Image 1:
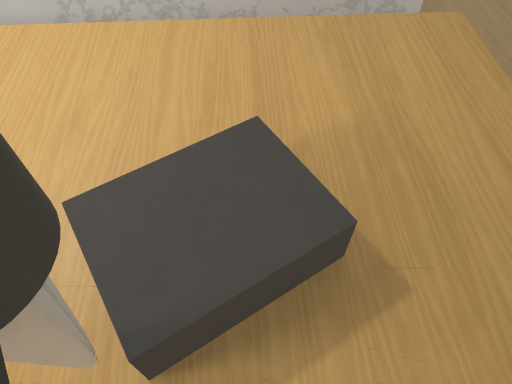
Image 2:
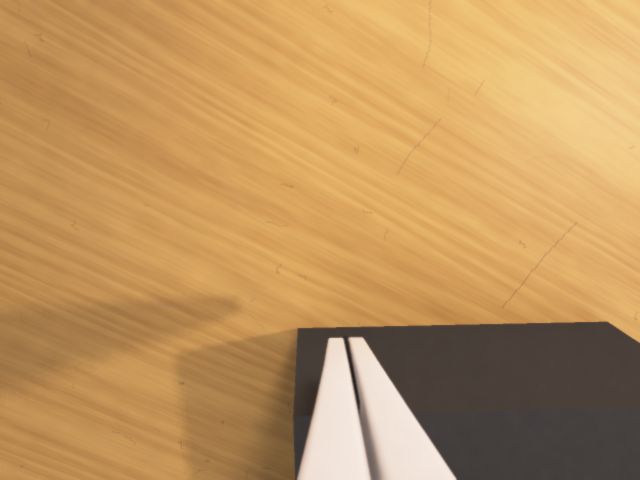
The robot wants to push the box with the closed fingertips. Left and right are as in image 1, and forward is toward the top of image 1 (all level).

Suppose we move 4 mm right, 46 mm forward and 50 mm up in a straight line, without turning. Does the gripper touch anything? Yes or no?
No
